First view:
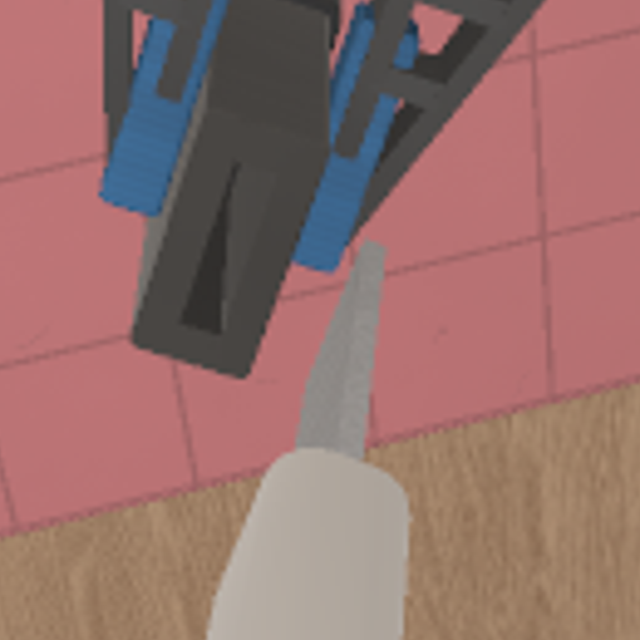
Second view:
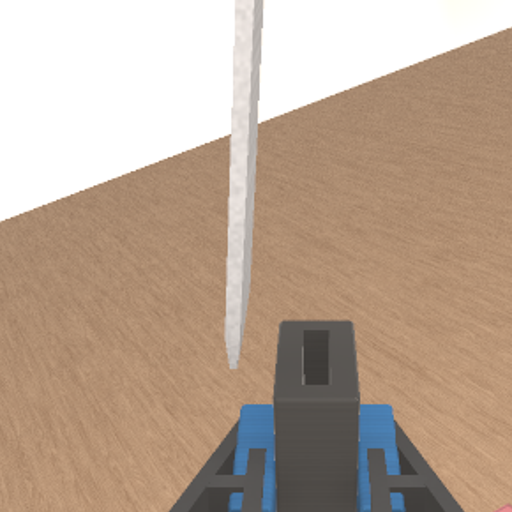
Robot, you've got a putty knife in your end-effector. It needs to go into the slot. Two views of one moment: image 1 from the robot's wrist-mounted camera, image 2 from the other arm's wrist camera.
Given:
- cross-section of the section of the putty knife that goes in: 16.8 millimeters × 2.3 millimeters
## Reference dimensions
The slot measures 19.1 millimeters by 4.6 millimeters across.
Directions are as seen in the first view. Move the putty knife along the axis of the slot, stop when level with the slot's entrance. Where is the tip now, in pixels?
(349,287)

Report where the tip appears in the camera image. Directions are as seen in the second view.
(236,353)

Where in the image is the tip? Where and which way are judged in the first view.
(349,289)

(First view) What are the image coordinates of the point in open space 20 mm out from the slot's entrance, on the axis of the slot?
(221,339)

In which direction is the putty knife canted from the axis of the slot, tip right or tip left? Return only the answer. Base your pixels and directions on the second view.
Left

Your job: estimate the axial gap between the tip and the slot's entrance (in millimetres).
1 mm

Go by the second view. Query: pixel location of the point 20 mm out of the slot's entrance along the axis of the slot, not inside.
(316,241)

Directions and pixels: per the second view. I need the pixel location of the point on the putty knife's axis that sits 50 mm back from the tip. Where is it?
(249,32)

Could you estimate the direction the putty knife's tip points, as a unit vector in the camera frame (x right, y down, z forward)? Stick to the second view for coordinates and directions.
[-0.09, 0.80, 0.59]

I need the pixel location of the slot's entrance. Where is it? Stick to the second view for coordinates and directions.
(316,355)

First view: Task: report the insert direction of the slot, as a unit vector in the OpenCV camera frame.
[0.03, -0.62, 0.78]

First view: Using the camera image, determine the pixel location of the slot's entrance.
(227,250)

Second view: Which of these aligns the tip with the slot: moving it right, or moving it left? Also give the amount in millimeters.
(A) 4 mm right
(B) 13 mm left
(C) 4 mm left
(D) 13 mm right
D

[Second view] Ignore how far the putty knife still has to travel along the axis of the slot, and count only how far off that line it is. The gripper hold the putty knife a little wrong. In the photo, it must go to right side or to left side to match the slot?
Right side

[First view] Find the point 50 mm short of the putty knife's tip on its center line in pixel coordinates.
(320,491)

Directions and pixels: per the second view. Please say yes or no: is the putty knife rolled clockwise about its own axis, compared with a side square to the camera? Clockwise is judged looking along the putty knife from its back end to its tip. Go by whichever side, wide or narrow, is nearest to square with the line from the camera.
Yes

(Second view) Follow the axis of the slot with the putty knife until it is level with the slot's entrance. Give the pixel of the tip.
(236,356)

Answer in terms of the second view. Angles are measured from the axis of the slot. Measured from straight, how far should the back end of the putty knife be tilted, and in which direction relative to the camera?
5°, away from the camera

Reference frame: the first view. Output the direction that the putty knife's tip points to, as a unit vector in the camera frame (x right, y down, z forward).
[0.09, -0.54, 0.84]

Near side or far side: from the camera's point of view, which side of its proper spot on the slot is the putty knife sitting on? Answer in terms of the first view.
Far side

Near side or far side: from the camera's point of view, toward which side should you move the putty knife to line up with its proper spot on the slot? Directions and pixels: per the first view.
Near side
